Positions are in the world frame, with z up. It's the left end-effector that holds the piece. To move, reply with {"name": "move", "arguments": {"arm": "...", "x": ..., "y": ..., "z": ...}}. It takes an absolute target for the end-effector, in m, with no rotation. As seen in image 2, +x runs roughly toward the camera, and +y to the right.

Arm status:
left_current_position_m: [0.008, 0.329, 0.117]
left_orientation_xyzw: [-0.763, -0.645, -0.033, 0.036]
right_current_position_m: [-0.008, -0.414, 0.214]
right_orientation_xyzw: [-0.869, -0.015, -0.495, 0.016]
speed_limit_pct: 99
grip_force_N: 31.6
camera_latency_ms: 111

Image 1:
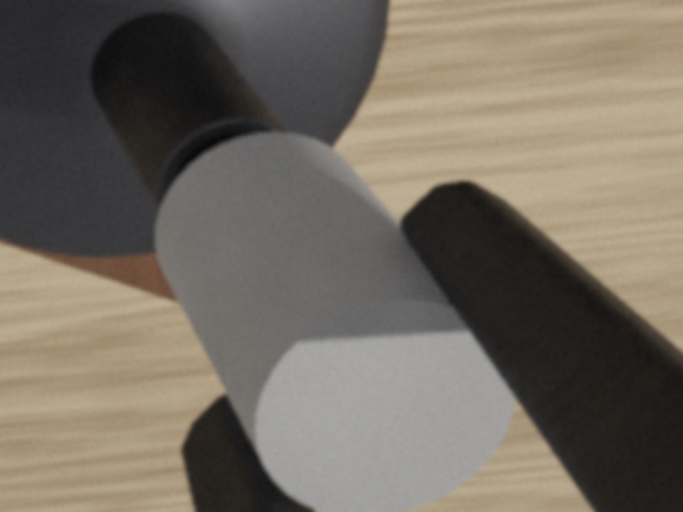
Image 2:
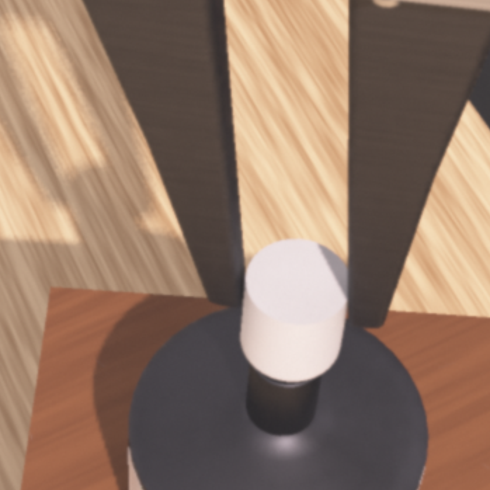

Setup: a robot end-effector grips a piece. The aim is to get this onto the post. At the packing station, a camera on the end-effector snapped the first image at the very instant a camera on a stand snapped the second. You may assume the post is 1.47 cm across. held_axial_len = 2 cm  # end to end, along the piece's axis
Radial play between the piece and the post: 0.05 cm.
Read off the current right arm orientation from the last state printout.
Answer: [-0.869, -0.015, -0.495, 0.016]
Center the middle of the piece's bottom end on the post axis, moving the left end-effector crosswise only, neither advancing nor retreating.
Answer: {"name": "move", "arguments": {"arm": "left", "x": 0.008, "y": 0.329, "z": 0.117}}
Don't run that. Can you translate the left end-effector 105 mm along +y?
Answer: {"name": "move", "arguments": {"arm": "left", "x": 0.008, "y": 0.434, "z": 0.117}}
